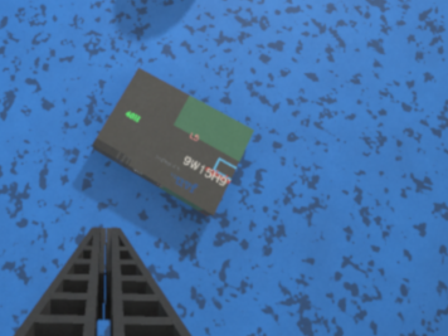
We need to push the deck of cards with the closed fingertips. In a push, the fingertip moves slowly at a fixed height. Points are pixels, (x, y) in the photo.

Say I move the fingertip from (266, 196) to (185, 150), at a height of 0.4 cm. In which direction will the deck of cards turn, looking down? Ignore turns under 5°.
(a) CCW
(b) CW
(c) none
c
